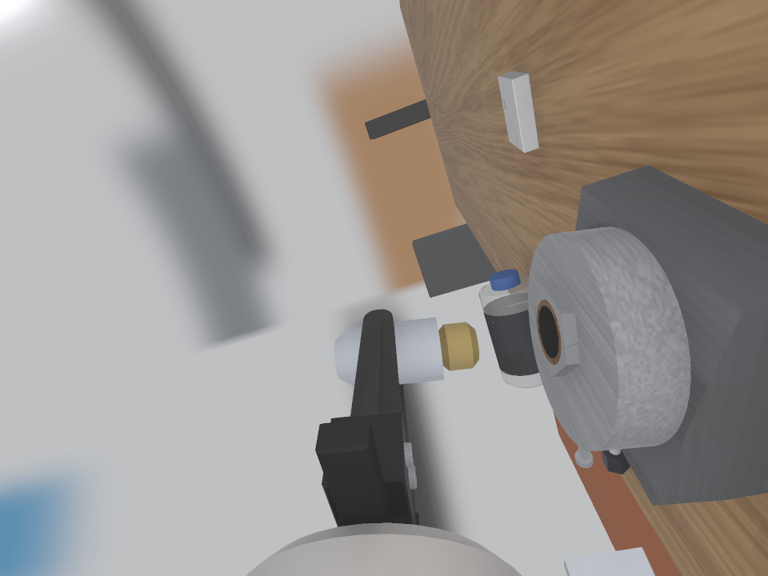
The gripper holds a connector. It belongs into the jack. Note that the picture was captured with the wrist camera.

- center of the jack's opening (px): x=548, y=331
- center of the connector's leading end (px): x=475, y=344
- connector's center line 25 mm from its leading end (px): x=410, y=351
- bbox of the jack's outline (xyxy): [538, 305, 558, 358]
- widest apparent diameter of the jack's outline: 54 px
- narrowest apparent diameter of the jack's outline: 18 px
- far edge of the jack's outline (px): x=539, y=332
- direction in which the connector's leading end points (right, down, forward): [0.99, -0.12, -0.07]
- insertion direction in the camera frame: [0.99, -0.12, -0.07]
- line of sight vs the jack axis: 72°
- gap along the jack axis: 2.16 cm
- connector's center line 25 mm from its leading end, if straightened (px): x=410, y=351
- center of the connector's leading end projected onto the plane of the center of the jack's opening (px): x=533, y=338
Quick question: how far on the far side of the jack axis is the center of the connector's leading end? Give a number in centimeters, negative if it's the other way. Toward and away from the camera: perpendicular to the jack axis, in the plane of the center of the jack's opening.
1.81
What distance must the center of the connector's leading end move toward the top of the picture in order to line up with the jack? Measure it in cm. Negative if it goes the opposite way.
0.16
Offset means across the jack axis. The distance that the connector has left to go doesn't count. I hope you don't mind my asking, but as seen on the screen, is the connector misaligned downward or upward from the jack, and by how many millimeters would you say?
Downward, 1.6 mm
